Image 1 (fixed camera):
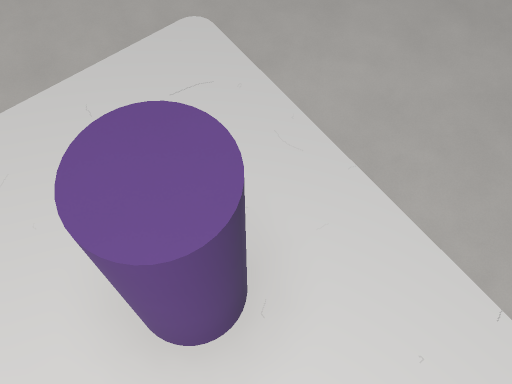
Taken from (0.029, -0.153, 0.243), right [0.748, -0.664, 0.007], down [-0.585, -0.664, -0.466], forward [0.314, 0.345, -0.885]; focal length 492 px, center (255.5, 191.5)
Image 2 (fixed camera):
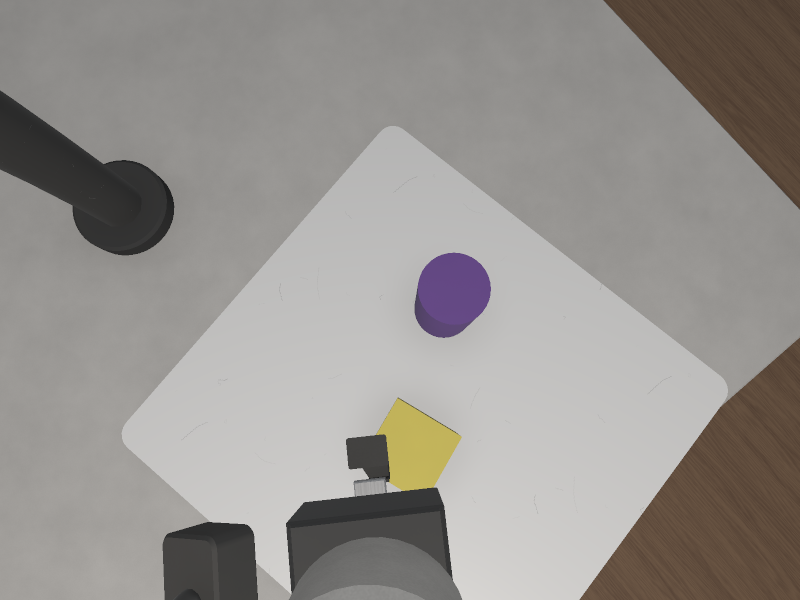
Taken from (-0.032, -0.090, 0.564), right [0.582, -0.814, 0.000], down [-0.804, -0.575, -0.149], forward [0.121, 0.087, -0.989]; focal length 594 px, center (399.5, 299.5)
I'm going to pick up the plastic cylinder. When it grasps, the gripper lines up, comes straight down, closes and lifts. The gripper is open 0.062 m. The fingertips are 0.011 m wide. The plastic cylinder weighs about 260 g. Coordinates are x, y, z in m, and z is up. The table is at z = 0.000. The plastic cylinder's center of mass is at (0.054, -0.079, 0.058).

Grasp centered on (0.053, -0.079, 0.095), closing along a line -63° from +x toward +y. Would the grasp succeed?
Yes
